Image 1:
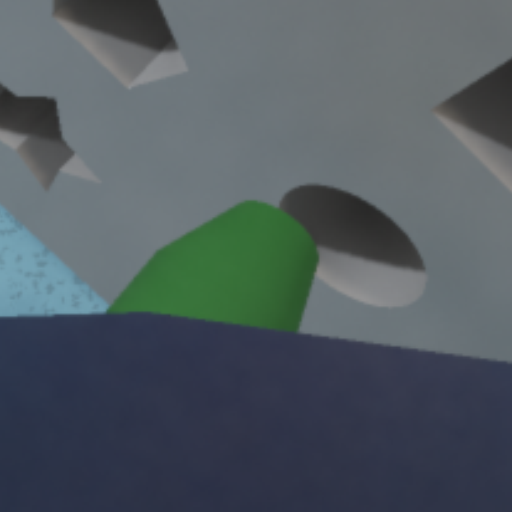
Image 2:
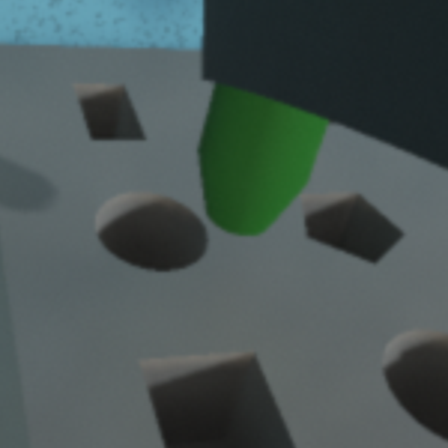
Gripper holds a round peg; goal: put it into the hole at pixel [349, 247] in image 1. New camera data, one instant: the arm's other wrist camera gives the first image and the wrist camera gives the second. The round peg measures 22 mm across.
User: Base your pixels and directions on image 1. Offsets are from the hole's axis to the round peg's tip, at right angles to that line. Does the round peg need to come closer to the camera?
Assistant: No.
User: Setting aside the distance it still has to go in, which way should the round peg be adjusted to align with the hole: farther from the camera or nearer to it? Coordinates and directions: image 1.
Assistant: Farther
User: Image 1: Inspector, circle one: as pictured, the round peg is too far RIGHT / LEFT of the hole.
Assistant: Left
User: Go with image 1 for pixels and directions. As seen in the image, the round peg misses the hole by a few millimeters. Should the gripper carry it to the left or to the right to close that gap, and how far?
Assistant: To the right, 9.1 mm
